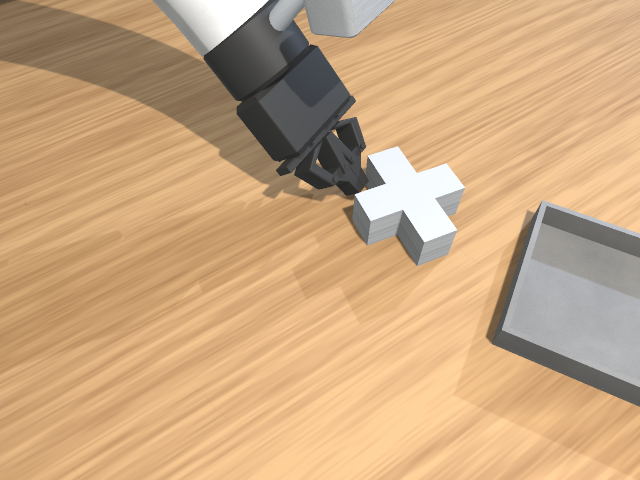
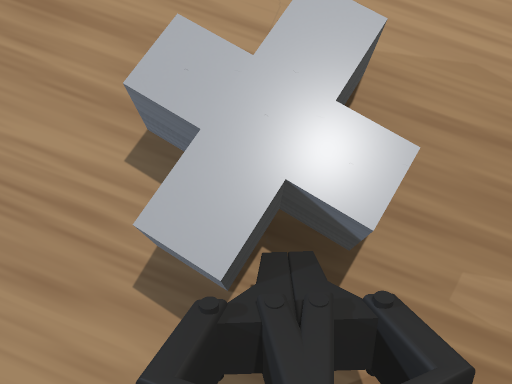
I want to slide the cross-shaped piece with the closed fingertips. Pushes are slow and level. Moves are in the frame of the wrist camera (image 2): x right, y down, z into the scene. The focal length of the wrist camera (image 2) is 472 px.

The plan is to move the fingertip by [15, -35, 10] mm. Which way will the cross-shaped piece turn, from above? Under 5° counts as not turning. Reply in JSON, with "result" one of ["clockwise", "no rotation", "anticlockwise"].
{"result": "anticlockwise"}

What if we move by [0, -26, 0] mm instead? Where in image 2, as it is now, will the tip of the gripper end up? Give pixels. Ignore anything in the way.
[287, 186]

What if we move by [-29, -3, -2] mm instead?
[185, 267]

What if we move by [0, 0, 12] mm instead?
[284, 268]
